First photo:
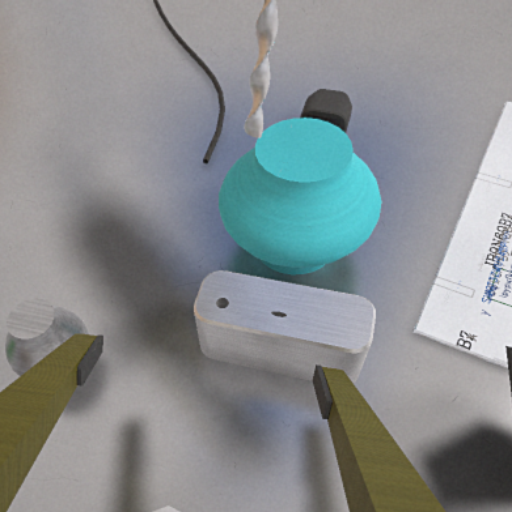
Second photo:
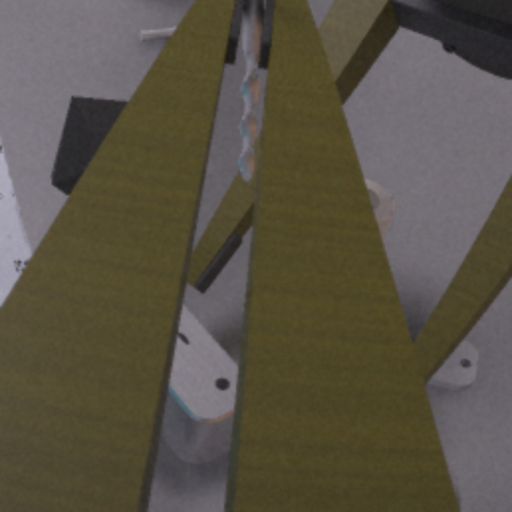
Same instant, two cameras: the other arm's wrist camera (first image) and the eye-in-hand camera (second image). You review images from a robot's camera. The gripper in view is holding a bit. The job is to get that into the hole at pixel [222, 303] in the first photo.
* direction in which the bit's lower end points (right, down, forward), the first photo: [-0.06, 0.60, 0.80]
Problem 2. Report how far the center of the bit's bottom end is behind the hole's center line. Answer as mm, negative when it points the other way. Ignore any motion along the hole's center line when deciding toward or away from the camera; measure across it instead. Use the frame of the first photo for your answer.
-4
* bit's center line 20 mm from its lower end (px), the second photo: (249, 99)
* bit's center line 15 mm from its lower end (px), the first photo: (262, 59)
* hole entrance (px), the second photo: (222, 384)
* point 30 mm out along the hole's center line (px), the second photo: (241, 314)
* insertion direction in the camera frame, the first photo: [0.06, 0.54, 0.84]
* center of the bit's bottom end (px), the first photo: (252, 133)
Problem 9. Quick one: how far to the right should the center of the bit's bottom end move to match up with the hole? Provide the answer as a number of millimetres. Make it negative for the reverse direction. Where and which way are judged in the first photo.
-9
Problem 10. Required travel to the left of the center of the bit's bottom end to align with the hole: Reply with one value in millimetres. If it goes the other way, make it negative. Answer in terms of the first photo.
9
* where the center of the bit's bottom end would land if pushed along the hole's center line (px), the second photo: (204, 355)
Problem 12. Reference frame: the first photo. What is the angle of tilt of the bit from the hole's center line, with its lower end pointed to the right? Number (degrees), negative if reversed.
-7
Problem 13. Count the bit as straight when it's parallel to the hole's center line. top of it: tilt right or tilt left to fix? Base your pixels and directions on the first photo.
left
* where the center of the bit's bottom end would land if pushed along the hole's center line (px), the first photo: (253, 313)
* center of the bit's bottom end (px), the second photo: (245, 176)
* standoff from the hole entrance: 66 mm
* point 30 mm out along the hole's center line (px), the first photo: (216, 239)
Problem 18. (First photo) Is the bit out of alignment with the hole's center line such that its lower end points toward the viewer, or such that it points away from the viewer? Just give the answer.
toward
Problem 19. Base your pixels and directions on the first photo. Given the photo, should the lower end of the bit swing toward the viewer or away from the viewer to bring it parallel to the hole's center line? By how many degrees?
4° away
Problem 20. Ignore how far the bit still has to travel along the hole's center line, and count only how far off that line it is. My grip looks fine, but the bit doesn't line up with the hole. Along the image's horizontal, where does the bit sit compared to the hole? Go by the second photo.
To the left of it.
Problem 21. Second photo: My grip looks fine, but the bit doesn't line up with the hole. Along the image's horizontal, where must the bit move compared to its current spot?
To the right of it.
